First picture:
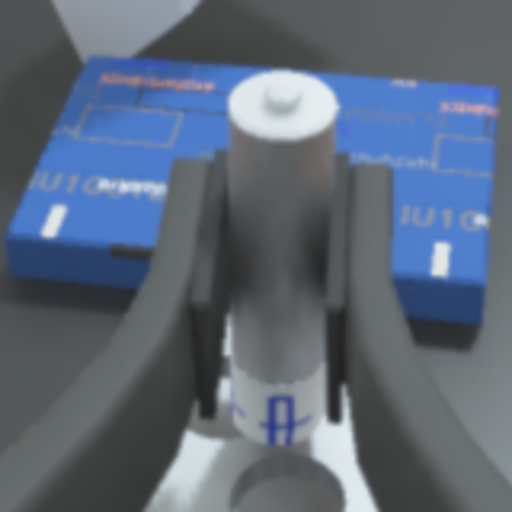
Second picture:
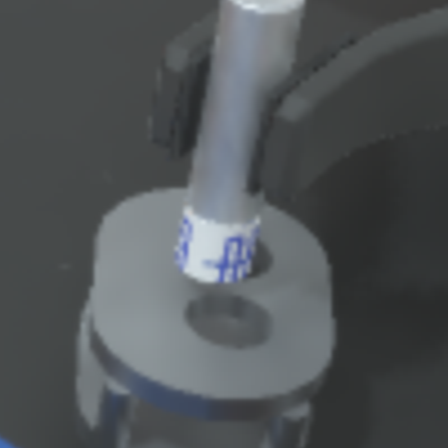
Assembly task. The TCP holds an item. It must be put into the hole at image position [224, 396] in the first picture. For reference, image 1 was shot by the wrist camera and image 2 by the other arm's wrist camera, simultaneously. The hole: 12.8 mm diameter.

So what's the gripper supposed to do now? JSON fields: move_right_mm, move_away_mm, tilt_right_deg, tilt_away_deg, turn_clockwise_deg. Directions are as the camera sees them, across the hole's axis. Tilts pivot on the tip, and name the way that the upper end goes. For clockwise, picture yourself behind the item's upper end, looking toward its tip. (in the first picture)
{"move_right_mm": -6.0, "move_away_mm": 5.8, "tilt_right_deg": -2, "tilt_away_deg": 0, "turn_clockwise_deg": 0}
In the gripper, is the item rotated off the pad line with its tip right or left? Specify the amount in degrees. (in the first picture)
left, 2 deg
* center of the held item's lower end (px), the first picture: (277,410)
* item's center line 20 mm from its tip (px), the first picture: (279,282)
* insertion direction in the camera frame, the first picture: [0.02, 0.83, 0.56]
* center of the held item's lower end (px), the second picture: (212,264)
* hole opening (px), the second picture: (229,320)
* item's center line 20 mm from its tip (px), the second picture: (235,146)
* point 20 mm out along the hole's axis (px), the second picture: (257,205)
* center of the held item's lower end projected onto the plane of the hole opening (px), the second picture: (207,285)
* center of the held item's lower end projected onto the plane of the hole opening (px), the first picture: (278,433)
